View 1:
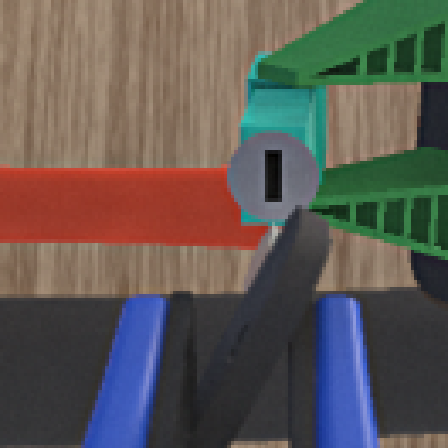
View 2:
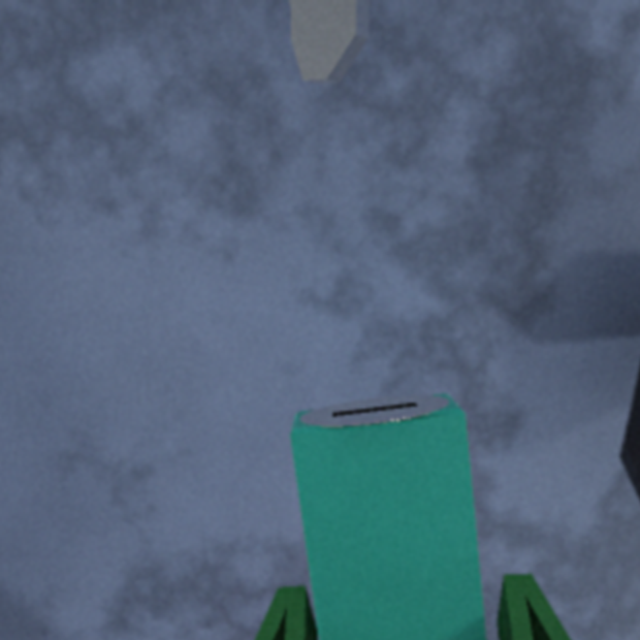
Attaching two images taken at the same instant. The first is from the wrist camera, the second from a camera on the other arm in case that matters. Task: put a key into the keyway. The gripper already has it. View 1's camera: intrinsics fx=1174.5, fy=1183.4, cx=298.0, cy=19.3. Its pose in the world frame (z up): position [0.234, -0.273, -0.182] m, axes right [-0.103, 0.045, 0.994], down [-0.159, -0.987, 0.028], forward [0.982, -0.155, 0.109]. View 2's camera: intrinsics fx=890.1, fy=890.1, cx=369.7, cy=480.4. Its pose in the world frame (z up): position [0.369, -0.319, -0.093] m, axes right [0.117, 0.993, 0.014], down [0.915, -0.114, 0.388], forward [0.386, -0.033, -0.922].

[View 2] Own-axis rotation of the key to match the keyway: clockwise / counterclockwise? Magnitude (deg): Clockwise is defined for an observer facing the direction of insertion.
29° counterclockwise
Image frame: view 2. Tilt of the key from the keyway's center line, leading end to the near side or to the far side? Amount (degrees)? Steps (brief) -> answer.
If it were straight, the key would be seen about 101° from end-on
It's seen about 97° from end-on
Its rear end leans 101 - 97 = 4° to the near side, so its leading end points to the far side
Answer: 4° to the far side
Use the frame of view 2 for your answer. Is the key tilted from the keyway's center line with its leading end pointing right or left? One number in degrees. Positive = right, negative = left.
-8
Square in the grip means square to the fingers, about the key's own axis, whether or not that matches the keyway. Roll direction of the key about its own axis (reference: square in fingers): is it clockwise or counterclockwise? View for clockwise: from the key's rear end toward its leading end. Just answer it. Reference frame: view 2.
Clockwise
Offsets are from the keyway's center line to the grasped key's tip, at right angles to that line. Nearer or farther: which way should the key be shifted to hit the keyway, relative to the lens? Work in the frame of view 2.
Farther
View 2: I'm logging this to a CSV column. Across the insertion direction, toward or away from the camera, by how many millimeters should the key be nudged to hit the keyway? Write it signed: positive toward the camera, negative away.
-1.1
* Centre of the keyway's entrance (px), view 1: (273, 176)
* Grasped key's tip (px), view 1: (266, 249)
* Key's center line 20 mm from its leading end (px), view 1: (261, 290)
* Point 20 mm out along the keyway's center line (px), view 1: (261, 222)
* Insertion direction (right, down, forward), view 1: [0.05, -0.15, 0.99]
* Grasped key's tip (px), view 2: (321, 81)
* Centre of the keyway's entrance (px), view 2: (374, 409)
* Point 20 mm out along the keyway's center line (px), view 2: (345, 166)
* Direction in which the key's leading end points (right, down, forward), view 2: [-0.02, 0.96, 0.29]
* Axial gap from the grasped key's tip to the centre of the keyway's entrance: 26.3 mm
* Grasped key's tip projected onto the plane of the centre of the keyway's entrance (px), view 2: (362, 413)
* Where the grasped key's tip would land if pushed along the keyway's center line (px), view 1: (281, 184)
